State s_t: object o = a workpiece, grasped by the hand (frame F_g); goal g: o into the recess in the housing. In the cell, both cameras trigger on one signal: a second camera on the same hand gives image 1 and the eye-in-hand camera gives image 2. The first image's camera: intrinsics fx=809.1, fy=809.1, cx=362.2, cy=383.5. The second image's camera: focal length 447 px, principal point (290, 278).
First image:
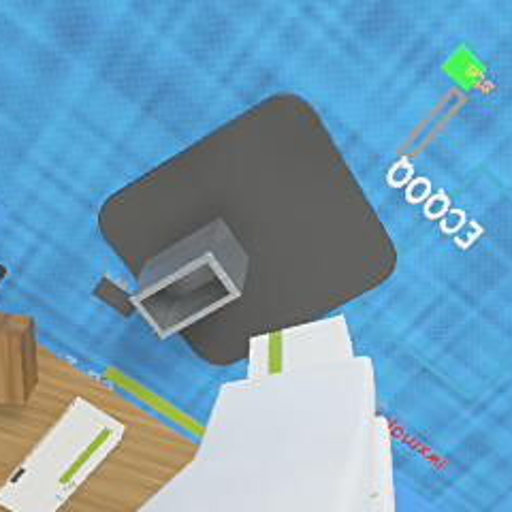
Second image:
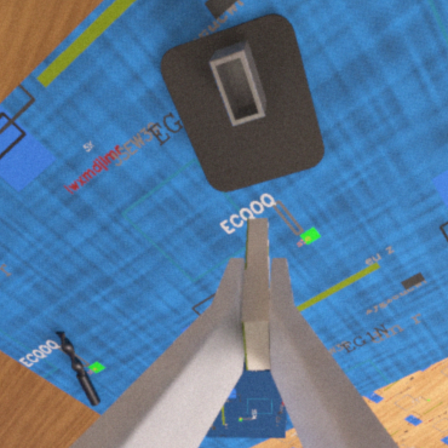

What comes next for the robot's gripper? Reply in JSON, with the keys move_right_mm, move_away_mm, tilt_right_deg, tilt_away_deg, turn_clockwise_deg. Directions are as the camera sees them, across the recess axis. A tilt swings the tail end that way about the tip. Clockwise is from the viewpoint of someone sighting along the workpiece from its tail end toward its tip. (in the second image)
{"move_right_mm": -15.0, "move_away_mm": -31.7, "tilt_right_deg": -2, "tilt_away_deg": -3, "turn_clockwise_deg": -17}
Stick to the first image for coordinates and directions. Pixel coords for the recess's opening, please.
(184, 297)
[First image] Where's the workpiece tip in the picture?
(301, 341)
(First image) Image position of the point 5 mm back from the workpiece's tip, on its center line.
(302, 353)
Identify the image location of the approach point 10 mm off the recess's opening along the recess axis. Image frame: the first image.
(178, 315)
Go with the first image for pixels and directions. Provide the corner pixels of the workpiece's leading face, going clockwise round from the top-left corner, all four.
(251, 337), (343, 314), (351, 344), (261, 367)
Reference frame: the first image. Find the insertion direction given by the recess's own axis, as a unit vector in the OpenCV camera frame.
[-0.04, -0.51, 0.86]
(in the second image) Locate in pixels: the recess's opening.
(237, 90)
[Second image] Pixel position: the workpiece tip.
(258, 240)
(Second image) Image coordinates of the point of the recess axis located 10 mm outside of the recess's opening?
(235, 96)
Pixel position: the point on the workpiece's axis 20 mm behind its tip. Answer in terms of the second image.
(258, 278)
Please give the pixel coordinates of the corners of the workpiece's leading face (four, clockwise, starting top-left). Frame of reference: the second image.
(247, 217), (267, 217), (269, 261), (250, 262)
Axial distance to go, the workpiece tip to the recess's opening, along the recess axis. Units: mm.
55.5 mm
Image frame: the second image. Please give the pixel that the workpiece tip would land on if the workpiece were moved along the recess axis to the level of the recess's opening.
(263, 174)
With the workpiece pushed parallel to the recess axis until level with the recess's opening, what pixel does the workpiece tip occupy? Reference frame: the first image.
(306, 235)
